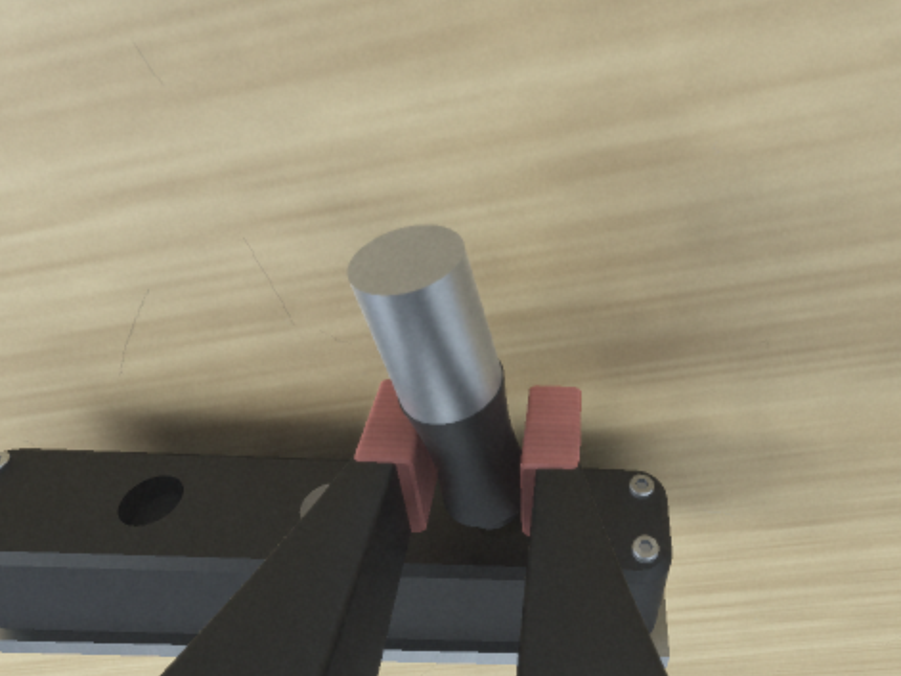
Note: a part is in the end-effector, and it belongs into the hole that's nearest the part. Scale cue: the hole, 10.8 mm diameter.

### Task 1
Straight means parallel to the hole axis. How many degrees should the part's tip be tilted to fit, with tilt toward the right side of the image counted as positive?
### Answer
-9°
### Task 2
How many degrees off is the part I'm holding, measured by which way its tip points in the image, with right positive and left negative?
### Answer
9°
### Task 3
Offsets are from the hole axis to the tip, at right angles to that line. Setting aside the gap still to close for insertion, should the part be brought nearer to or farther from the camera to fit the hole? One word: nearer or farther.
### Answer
farther
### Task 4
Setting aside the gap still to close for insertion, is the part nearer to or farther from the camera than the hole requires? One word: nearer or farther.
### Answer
nearer
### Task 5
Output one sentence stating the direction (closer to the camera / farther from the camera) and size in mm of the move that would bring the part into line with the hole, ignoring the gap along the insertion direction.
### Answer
Move it 3.7 mm farther from the camera.
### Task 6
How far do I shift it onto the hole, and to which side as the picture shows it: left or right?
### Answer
1.0 mm to the right
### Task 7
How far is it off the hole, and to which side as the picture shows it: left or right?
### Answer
1.0 mm to the left
